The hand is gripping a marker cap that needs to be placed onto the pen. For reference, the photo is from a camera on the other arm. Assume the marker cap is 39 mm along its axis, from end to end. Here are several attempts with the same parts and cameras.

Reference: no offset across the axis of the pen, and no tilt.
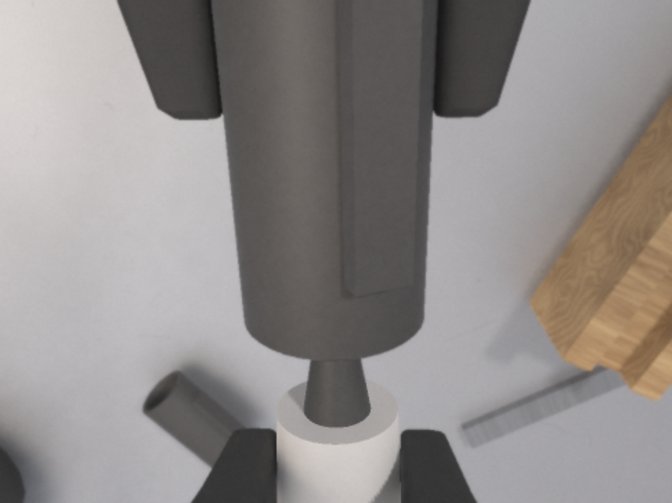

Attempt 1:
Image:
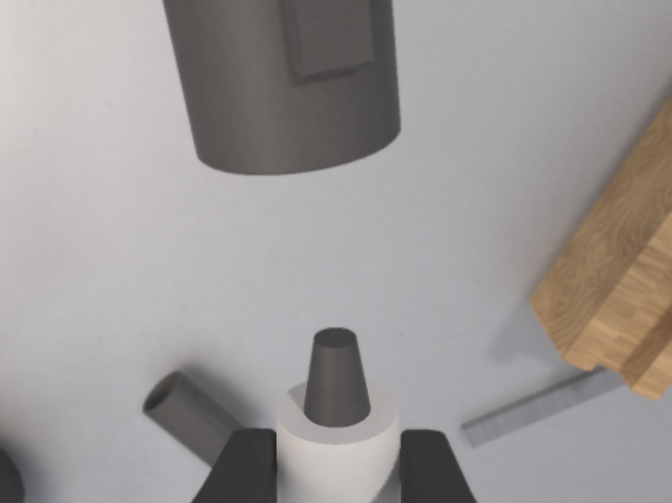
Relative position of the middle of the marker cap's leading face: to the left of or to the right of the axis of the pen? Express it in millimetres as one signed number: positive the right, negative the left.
-2.9
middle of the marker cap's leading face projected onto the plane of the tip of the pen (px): [309, 338]
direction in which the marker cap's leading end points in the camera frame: [0.10, 0.81, 0.58]

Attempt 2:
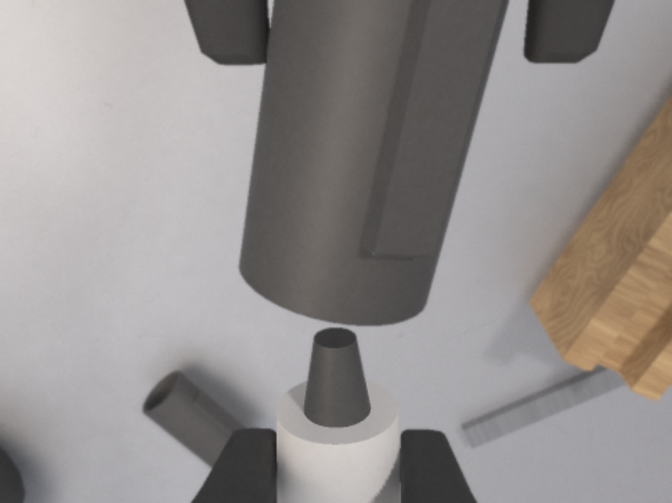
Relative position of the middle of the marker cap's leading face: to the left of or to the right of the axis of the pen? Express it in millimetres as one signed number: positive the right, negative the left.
0.0
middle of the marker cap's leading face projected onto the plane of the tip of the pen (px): [335, 348]
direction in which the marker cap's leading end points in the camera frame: [-0.20, 0.83, 0.52]

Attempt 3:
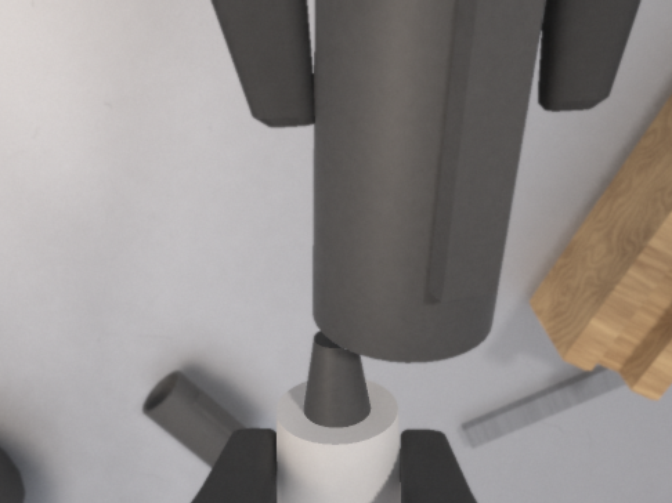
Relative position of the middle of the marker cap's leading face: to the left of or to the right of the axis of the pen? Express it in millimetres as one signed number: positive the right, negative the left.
7.3
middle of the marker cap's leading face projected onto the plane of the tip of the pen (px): [401, 336]
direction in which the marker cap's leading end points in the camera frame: [-0.04, 0.80, 0.60]

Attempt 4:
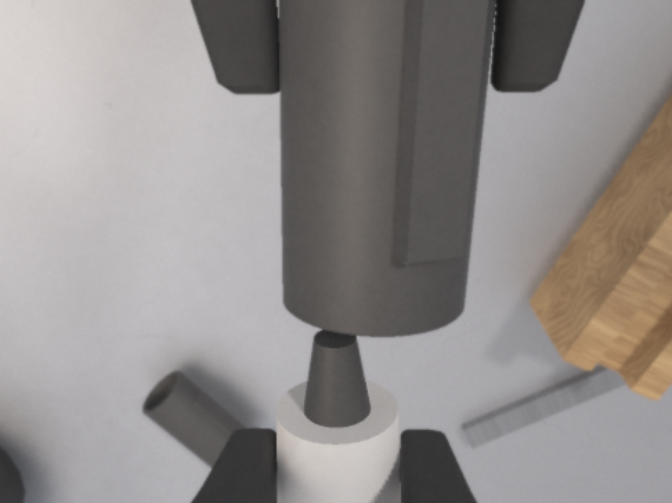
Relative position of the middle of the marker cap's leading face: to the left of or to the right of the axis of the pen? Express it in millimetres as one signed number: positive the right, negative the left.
4.2
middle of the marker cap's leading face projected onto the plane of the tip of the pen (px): [373, 336]
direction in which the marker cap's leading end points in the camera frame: [-0.03, 0.88, 0.48]

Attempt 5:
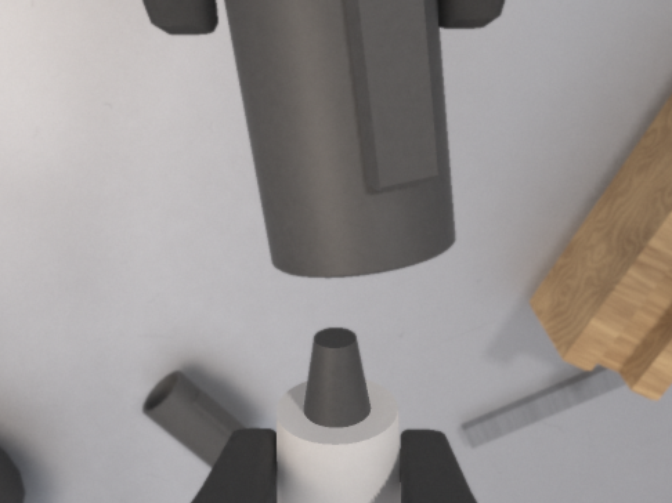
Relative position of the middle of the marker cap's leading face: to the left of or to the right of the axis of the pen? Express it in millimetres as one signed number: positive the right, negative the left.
3.2
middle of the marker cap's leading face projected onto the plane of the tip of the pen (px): [364, 329]
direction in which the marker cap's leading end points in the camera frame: [0.13, 0.89, 0.44]

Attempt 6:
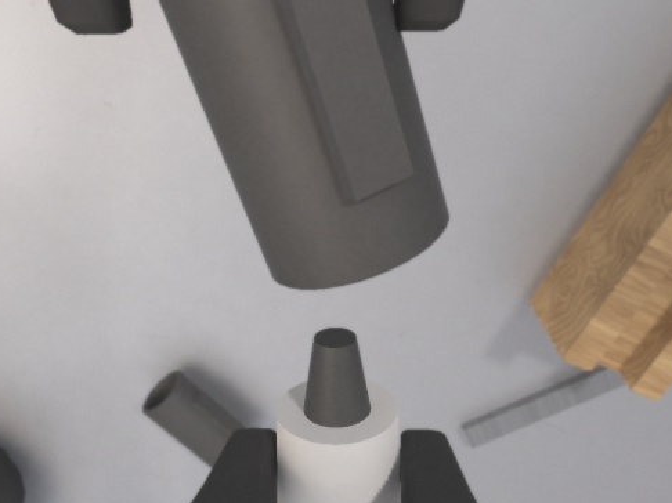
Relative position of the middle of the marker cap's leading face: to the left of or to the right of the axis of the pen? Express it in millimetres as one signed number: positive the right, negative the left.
2.8
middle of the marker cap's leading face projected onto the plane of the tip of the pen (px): [359, 331]
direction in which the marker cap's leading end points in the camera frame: [0.30, 0.79, 0.53]

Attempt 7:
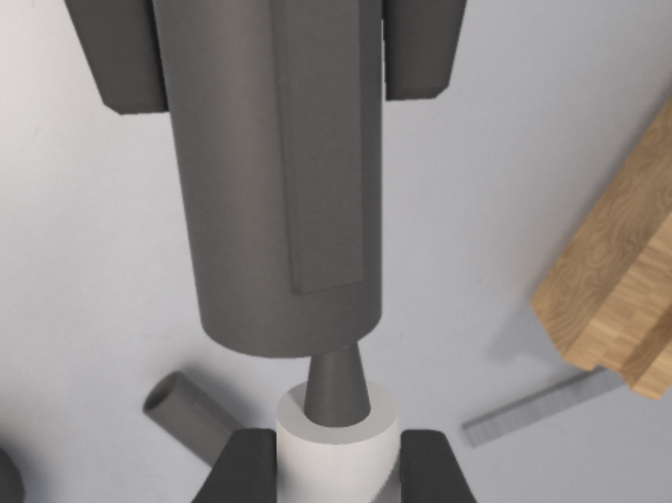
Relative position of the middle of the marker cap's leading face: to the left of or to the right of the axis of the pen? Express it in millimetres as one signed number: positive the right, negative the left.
-4.6
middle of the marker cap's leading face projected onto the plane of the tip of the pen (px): [293, 339]
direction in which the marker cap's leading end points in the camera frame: [0.02, 0.82, 0.57]
